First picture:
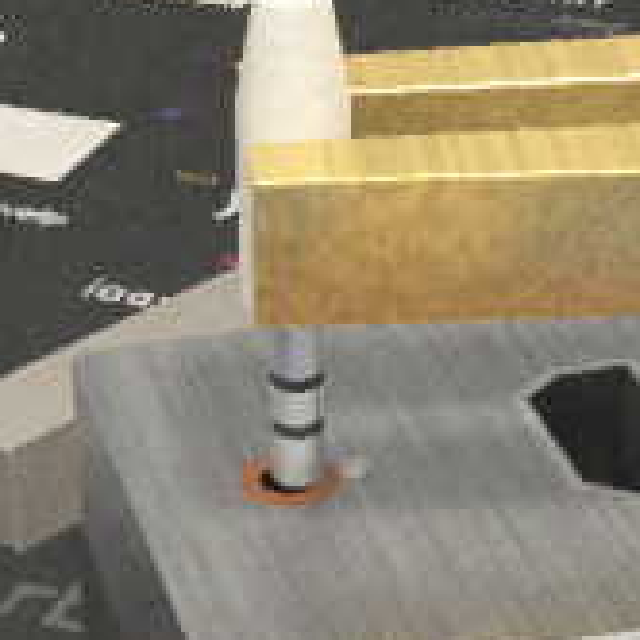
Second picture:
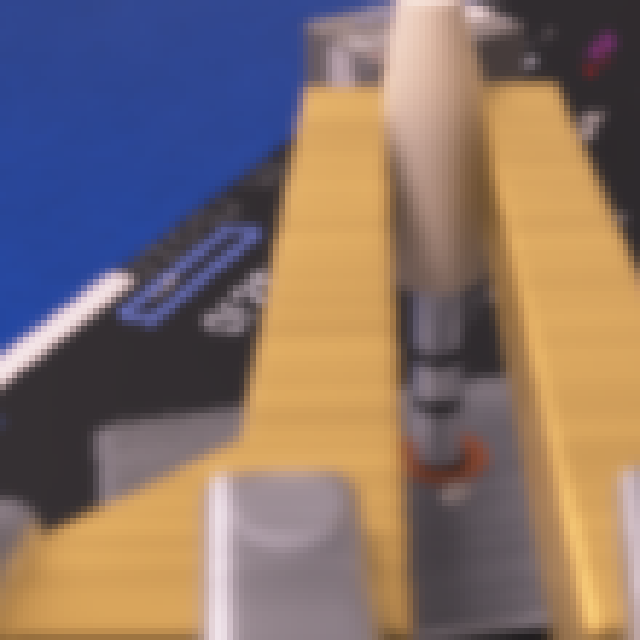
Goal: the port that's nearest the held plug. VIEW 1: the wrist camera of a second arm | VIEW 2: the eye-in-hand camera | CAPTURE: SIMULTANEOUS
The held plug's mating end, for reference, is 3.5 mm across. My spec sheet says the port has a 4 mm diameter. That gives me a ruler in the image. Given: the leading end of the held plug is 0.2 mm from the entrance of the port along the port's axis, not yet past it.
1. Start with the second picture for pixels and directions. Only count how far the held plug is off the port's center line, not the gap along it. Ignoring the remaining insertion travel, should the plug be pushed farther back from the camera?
Yes.
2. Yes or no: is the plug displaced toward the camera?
Yes
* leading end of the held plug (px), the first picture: (298, 479)
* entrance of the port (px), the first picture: (288, 480)
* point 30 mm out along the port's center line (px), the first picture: (281, 63)
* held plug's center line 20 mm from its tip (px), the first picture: (294, 210)
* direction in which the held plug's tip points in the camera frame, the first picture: [0.04, 0.82, 0.57]
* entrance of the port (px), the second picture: (442, 456)
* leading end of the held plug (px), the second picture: (438, 459)
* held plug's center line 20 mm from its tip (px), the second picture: (434, 188)
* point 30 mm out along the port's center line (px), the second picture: (435, 50)
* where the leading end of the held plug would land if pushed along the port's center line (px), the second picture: (438, 461)
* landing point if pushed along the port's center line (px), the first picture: (298, 481)
